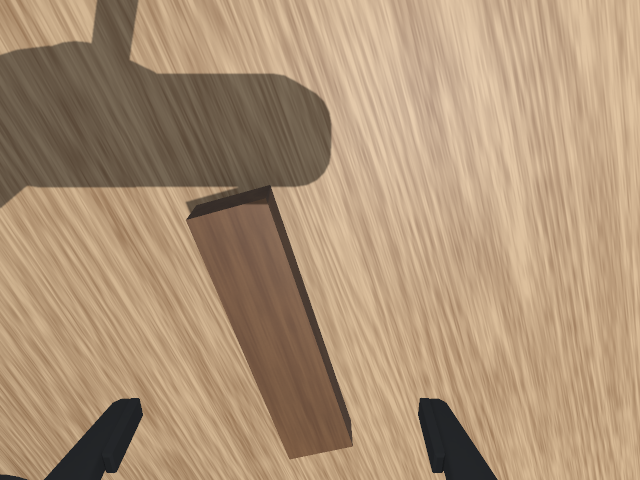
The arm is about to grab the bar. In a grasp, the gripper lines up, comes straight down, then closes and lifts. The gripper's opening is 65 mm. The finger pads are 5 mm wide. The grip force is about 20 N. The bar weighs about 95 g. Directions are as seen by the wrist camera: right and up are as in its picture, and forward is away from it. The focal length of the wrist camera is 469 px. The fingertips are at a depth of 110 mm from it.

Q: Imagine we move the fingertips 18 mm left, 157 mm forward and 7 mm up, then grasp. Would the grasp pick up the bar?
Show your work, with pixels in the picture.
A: Open fingertips: [214, 295] and [328, 295]
Their height above the table: 8 mm
Way in: clear.
The fingers overlap it by 13 mm from their tips.
Width at the pads: 44 mm
Once gripped, the pads press on it about 15° from head-on.
Weight: about 95 g
Center of mass: [280, 335], 27 mm horizontally from the middle of where it's gripped
The pads can hold that.
Answer: Yes.

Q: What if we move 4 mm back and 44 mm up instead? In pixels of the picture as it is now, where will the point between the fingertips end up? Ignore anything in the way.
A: [278, 218]

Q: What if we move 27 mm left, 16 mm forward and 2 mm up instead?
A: [184, 379]

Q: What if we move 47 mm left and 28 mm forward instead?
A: [130, 371]

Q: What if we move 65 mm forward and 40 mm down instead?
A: [294, 451]
